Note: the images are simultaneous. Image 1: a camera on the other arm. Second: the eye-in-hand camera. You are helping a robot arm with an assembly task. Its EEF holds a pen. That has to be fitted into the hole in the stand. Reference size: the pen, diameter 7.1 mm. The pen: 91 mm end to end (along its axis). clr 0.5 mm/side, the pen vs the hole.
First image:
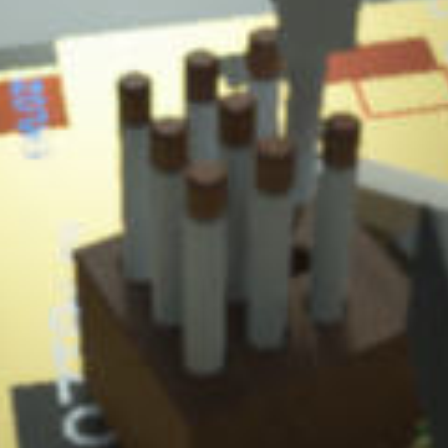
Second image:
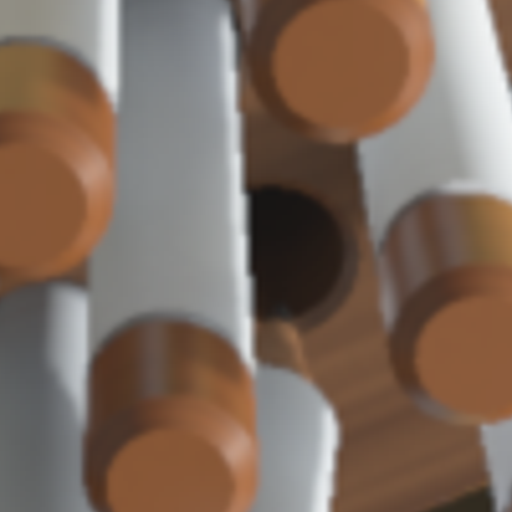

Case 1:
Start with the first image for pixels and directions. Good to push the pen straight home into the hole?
Not yet. Swing the pen's tail end 5° away from the camera, pivoting on its leading end. Then slide it straight in.
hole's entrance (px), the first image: [290, 259]
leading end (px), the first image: [291, 235]
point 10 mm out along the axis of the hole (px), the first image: [293, 225]
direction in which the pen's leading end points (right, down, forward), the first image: [0.02, 0.71, 0.70]
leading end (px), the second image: [280, 309]
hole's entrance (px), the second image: [270, 260]
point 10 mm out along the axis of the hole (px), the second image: [276, 339]
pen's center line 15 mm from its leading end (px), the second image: [261, 441]
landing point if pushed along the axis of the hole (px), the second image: [275, 256]
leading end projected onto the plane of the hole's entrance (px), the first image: [289, 258]
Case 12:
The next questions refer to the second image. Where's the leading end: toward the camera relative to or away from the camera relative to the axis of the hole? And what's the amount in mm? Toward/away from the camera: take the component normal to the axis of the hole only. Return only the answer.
toward, 0.2 mm
